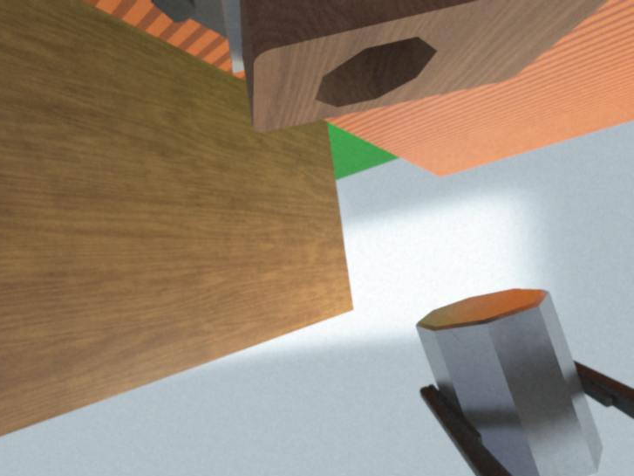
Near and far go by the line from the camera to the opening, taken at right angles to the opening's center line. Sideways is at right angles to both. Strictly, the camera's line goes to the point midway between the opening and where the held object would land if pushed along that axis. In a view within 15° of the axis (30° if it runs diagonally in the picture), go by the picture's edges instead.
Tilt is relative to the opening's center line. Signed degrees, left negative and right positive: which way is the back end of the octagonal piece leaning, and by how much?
+11°
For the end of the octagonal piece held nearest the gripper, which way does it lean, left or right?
right
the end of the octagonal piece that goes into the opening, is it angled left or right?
left
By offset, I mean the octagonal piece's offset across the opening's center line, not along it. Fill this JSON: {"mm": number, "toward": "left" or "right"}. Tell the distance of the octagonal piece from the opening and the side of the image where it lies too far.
{"mm": 23, "toward": "right"}
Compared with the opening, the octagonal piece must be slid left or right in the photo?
Left
